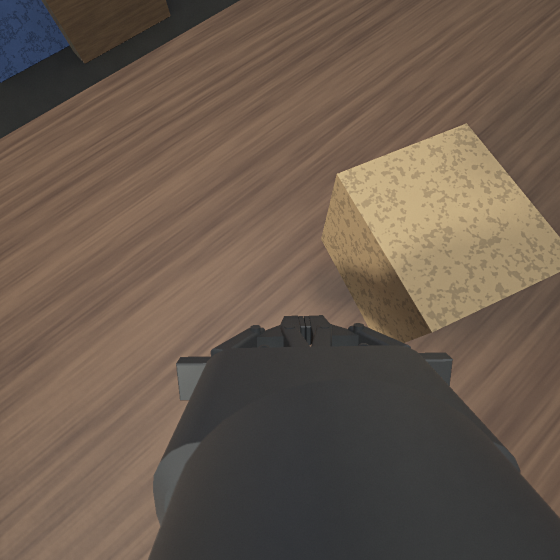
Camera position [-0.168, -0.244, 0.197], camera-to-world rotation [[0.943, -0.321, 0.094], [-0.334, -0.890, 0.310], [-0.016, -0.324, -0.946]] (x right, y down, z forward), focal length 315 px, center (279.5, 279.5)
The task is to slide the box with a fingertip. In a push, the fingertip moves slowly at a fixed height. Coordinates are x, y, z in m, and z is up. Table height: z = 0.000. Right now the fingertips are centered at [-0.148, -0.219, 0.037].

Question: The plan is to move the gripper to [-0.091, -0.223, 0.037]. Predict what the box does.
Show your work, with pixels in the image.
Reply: The push goes from [303, 324] to [409, 294].
In the image, it goes mostly right.
The center of mass is at [420, 247].
The push's line passes below the center of mass.
Pushing right, below the center of mass, turns it counterclockwise.
Answer: It slides, and turns counterclockwise by about 30° (seen from above).
